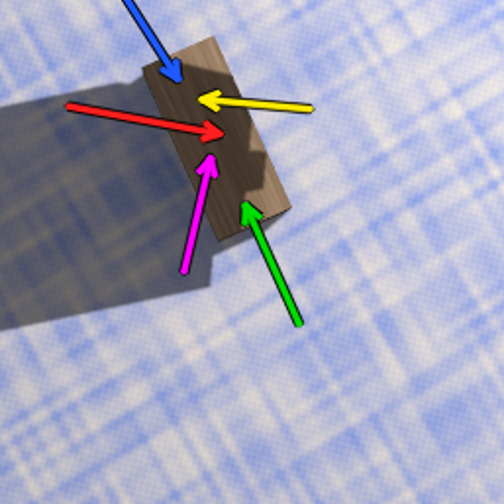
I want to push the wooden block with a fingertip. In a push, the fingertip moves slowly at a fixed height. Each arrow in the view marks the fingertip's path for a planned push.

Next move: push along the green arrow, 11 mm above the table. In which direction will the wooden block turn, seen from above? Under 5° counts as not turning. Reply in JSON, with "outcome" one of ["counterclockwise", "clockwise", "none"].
{"outcome": "none"}

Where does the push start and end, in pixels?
From (299, 323) to (245, 205)
